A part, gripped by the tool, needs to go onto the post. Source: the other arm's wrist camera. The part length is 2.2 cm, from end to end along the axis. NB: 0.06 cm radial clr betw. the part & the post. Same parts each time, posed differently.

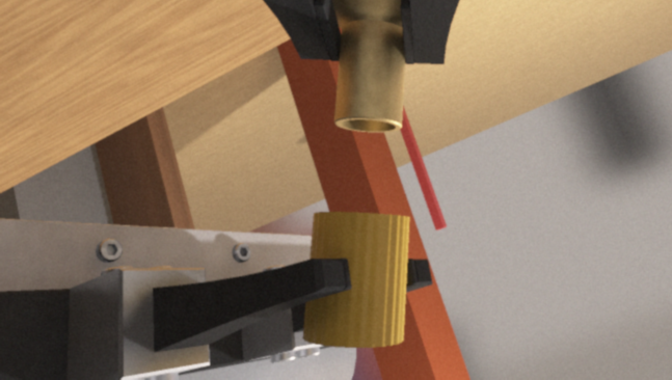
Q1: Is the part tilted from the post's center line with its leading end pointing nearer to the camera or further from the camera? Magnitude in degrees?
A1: 0.0 deg

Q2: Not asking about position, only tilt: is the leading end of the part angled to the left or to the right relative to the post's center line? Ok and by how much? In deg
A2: 0.0 deg

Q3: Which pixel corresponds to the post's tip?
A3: [368, 125]

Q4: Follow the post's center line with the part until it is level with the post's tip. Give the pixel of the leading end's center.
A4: [368, 125]

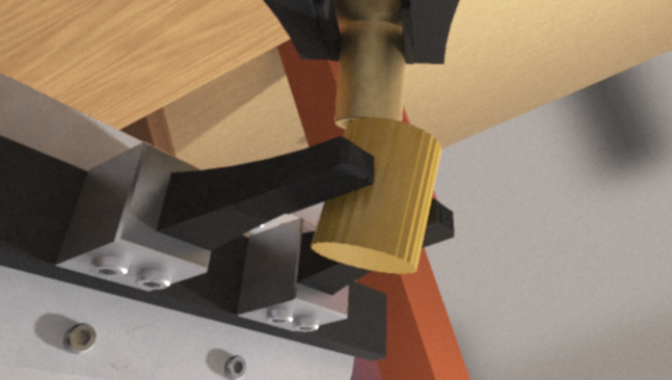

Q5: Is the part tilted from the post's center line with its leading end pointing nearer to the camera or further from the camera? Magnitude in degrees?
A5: further, 12.6 deg

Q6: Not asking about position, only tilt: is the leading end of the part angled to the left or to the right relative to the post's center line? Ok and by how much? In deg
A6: right, 10.2 deg

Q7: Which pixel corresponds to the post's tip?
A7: [368, 125]

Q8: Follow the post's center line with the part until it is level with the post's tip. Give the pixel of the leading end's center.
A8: [394, 120]
